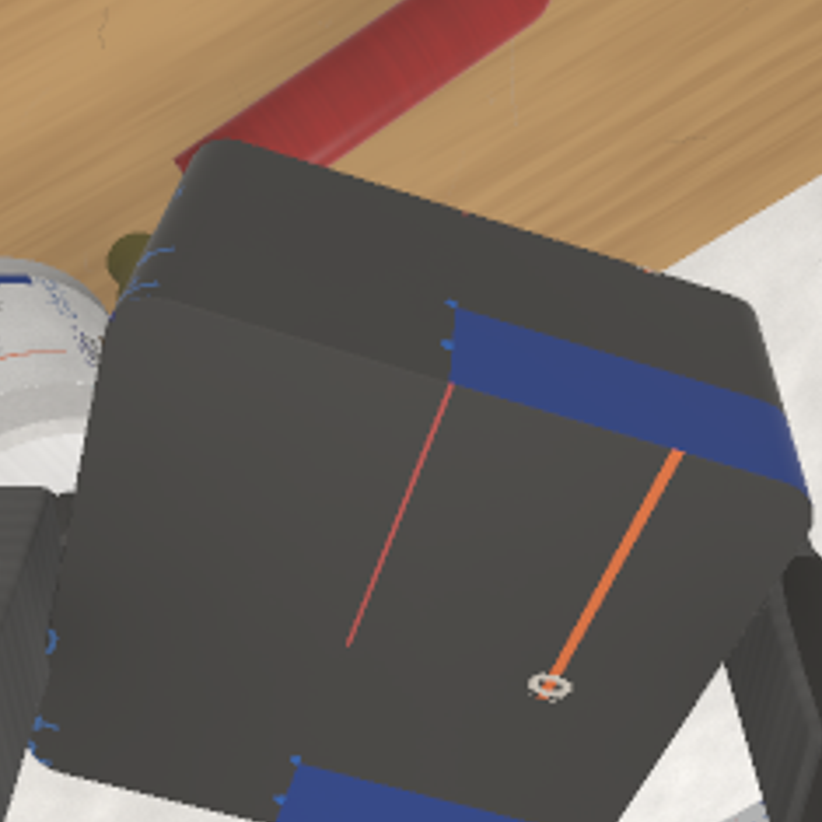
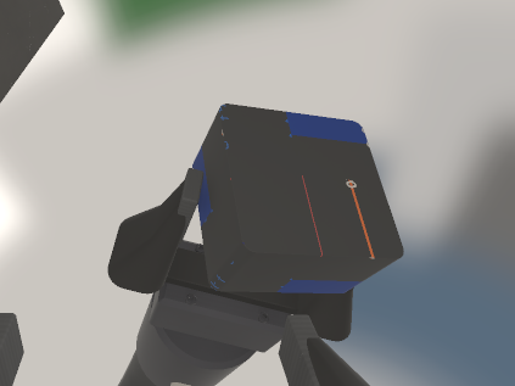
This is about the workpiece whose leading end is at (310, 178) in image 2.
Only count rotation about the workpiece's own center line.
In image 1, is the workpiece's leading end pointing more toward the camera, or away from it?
Away

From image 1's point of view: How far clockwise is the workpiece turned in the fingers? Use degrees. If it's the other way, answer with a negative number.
16.2

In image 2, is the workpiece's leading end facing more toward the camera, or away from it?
Toward
